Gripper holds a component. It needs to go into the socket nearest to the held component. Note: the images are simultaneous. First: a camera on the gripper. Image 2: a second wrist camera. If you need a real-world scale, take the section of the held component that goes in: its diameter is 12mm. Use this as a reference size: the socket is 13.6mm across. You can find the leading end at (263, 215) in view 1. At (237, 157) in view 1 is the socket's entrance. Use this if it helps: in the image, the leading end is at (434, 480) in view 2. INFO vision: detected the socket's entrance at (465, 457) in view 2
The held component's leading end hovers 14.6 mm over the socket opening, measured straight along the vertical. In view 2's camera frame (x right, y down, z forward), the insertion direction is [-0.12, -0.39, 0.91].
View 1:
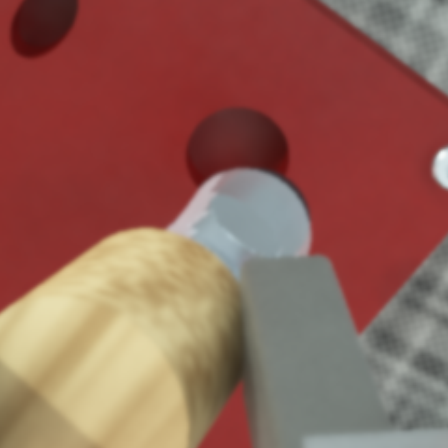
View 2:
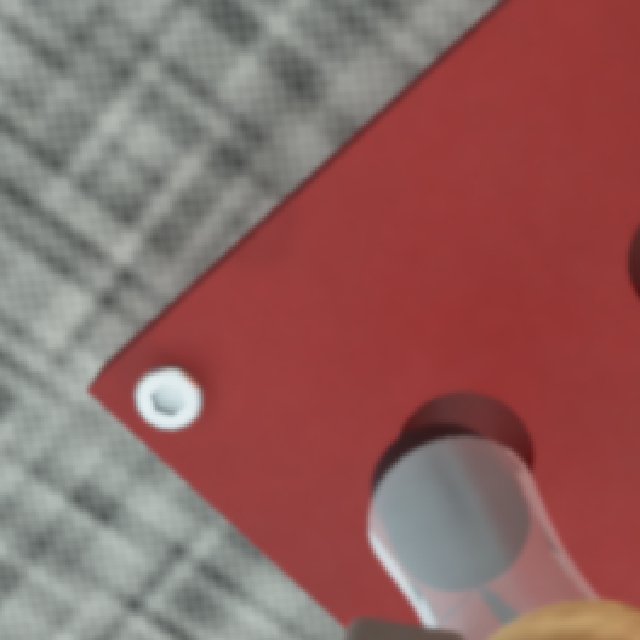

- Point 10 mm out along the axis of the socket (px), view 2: (464, 493)
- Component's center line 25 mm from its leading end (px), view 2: (515, 623)
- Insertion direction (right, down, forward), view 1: [0.04, -0.33, 0.94]
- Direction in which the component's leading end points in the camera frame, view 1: [0.33, -0.25, 0.91]
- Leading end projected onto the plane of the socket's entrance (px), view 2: (438, 427)
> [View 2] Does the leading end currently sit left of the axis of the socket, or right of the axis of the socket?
Left
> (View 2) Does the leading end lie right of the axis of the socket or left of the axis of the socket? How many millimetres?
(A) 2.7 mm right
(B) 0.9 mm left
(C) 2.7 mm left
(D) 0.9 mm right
C
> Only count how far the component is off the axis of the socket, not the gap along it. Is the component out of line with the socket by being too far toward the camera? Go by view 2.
Yes
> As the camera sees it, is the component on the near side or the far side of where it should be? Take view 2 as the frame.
the near side
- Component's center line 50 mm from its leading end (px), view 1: (107, 376)
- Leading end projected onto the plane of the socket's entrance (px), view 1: (261, 175)
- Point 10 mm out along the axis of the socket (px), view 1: (237, 182)
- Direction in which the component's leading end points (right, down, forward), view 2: [-0.38, -0.48, 0.79]
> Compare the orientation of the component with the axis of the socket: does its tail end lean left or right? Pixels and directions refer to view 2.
Right
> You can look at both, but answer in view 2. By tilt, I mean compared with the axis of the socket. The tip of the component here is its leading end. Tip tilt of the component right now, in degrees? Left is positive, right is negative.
+15.8°
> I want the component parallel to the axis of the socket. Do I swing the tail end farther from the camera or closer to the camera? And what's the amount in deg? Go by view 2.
Closer, 6.6°
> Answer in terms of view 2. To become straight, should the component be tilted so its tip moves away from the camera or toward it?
It should be tilted so its tip moves away from the camera.
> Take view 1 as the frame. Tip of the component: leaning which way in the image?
Right
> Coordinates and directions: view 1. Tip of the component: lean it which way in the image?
Left
